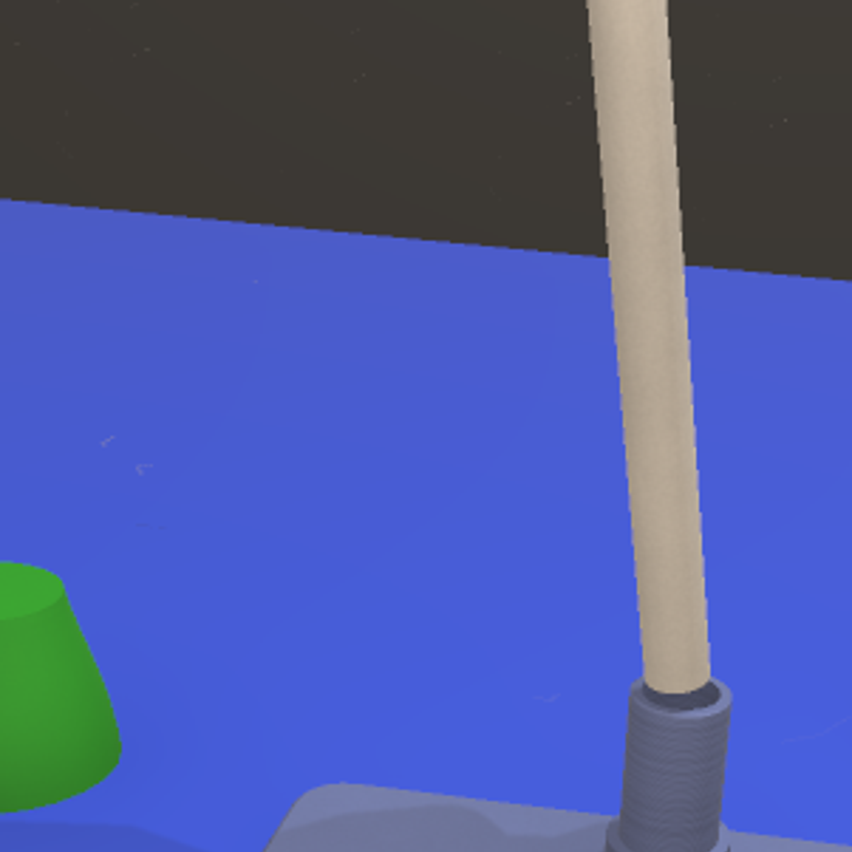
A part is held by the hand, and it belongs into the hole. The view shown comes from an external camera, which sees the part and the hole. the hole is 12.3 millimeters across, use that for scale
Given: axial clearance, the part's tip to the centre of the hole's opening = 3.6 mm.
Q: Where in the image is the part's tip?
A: x=677, y=676
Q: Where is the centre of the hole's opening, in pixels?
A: x=681, y=691
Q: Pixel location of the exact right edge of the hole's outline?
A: x=721, y=694
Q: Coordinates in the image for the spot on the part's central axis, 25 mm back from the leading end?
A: x=666, y=533
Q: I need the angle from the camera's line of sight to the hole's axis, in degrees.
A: 63
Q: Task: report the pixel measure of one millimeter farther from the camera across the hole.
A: 3.0
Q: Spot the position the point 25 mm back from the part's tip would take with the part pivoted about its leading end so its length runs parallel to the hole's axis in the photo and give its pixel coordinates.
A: x=690, y=526
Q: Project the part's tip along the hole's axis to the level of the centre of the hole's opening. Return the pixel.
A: x=675, y=696
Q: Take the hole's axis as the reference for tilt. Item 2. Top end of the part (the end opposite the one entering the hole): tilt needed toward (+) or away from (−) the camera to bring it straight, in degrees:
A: -6°
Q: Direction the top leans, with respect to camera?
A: Toward the camera.
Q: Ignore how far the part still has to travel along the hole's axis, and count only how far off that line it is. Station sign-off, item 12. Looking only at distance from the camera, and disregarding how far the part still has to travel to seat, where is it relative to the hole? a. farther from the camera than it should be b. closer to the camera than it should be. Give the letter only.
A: b
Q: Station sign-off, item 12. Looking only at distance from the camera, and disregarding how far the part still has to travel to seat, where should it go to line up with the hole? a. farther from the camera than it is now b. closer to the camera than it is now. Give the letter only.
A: a
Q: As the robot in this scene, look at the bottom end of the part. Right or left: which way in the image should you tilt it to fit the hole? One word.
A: left
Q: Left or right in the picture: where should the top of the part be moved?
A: Right
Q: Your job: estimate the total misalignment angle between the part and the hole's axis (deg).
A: 10
